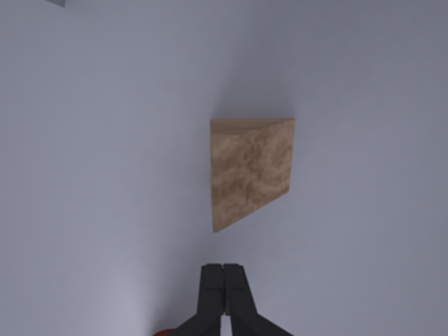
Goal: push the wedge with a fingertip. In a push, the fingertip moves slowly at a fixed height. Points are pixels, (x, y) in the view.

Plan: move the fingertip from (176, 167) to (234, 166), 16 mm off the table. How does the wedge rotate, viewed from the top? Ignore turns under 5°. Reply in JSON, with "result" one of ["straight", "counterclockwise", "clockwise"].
{"result": "straight"}
